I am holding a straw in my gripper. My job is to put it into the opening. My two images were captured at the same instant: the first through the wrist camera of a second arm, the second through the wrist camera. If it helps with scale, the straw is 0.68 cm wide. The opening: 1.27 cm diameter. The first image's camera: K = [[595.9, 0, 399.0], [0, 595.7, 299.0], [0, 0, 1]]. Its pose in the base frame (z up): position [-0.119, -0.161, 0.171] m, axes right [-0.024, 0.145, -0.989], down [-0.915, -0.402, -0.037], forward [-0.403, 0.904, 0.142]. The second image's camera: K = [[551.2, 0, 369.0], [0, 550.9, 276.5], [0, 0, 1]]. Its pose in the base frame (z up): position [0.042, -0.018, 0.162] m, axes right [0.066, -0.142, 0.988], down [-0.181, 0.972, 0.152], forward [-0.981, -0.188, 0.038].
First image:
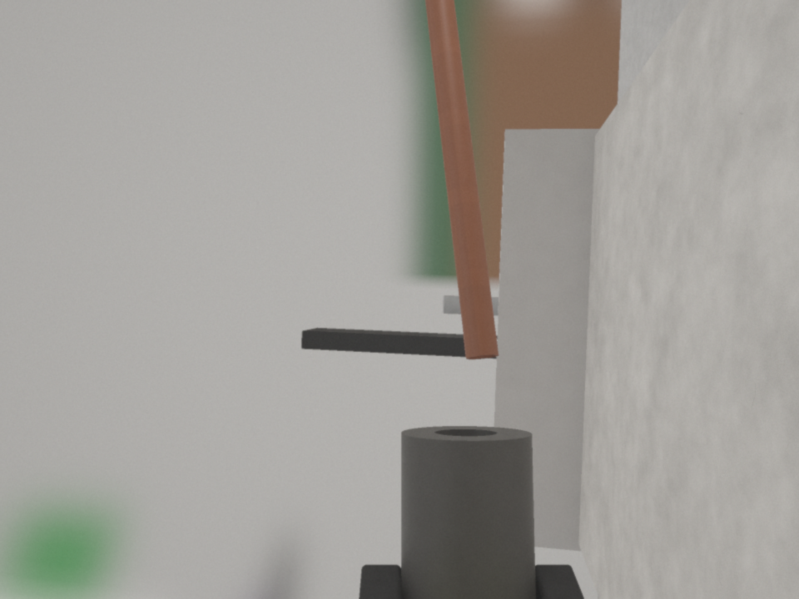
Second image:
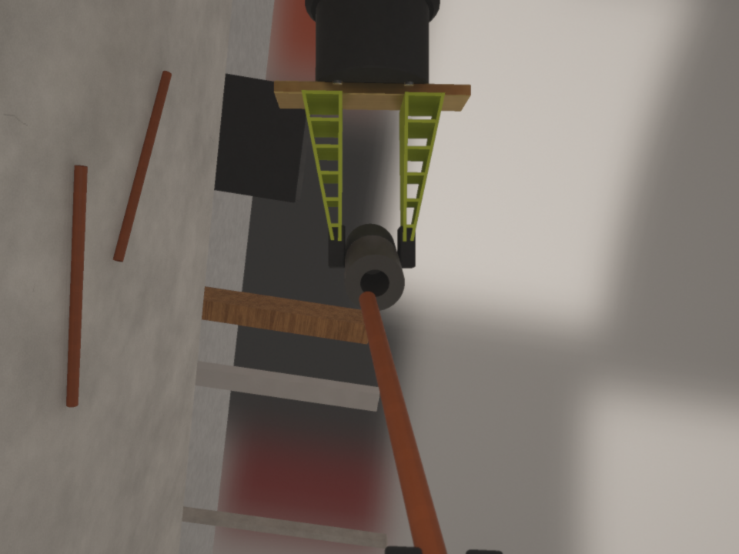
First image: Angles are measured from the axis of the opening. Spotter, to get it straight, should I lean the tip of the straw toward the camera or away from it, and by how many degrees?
Away from the camera, 6°
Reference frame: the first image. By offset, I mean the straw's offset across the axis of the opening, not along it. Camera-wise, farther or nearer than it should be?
Farther
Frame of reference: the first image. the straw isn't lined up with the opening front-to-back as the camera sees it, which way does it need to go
forward, toward the camera
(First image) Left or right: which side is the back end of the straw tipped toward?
Left
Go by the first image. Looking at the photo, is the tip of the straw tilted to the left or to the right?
To the right.
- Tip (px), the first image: [482, 357]
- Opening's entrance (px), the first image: [465, 432]
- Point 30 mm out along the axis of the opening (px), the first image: [464, 285]
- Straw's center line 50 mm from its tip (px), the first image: [456, 137]
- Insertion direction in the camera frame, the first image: [0.00, 0.99, -0.11]
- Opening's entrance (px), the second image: [374, 283]
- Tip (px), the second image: [367, 298]
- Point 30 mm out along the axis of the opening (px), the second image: [378, 310]
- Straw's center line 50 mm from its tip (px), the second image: [385, 371]
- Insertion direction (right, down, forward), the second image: [-0.04, -0.33, 0.94]
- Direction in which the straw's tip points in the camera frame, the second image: [-0.12, -0.44, 0.89]
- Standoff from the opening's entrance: 15 mm
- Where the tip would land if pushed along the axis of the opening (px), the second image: [366, 285]
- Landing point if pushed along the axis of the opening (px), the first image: [483, 431]
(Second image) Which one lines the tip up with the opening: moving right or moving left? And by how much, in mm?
Right, 4 mm
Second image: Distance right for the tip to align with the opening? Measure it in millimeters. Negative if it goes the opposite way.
4
